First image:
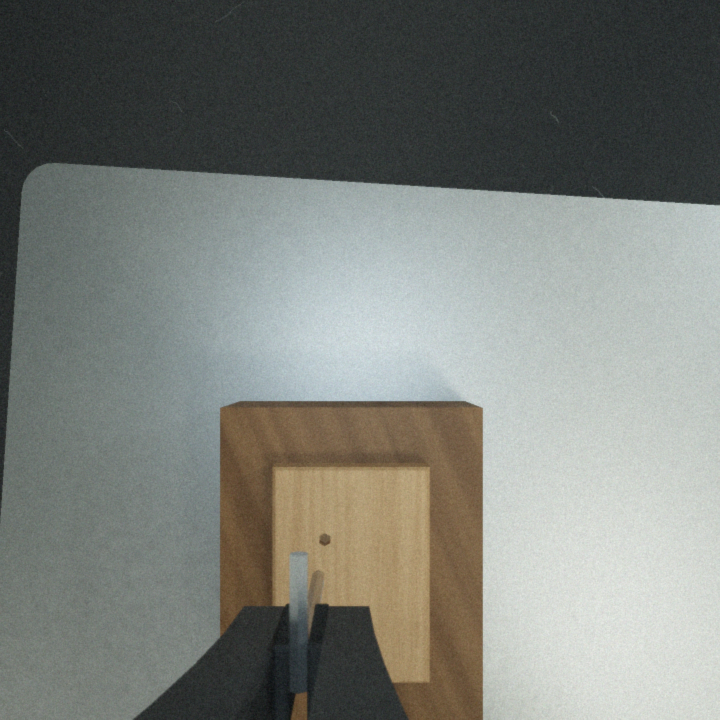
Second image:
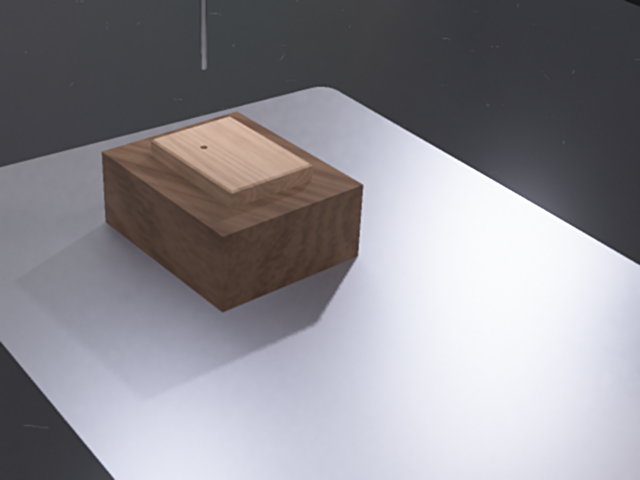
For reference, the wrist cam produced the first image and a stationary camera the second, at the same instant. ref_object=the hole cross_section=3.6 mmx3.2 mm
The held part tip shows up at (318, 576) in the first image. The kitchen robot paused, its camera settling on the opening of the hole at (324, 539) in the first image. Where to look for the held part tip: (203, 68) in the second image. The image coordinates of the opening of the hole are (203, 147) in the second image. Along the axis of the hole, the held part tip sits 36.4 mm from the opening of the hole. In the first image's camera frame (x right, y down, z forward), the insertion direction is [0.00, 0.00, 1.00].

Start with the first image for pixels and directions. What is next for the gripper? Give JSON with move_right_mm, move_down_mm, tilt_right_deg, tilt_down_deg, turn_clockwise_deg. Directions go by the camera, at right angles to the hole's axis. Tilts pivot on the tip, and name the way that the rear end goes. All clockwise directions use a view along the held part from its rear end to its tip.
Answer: {"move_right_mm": -0.3, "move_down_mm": 0.5, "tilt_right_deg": 0, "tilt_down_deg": 0, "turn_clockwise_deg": 0}

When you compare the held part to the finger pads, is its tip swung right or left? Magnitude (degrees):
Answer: 0°
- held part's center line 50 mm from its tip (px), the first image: (301, 667)
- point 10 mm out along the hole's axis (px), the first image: (322, 548)
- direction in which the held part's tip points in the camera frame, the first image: [0.00, 0.00, 1.00]
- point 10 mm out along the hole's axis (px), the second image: (203, 126)
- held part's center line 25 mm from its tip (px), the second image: (203, 11)
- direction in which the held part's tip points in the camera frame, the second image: [-0.05, 0.86, 0.51]
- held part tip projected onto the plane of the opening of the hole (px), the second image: (203, 146)
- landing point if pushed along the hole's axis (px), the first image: (325, 537)

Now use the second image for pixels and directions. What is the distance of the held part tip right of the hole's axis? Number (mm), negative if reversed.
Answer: 0.0
